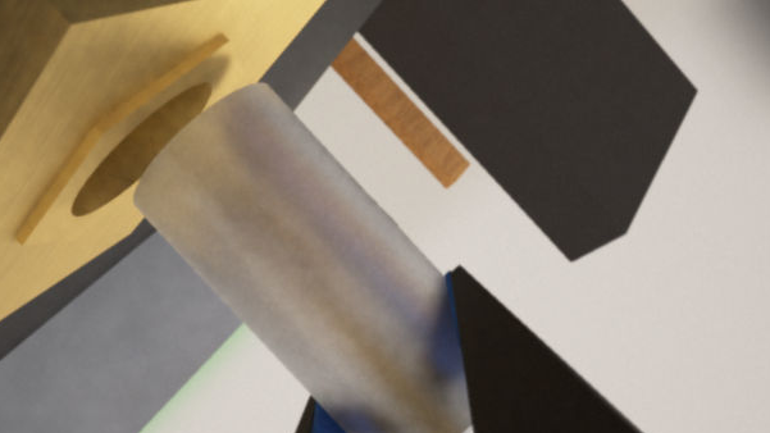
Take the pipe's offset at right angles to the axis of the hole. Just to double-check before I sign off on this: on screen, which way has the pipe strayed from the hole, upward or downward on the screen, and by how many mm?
Upward, 9.1 mm
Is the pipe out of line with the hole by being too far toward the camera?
No
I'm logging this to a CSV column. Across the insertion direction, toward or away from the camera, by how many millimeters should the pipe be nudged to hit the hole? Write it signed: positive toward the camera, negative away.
4.0
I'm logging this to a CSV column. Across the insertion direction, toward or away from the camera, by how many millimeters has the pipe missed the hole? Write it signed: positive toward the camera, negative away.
-4.0
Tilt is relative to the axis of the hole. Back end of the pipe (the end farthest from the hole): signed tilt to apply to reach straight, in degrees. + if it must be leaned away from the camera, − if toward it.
7°
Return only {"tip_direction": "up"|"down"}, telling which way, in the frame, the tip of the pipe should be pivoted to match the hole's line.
{"tip_direction": "down"}
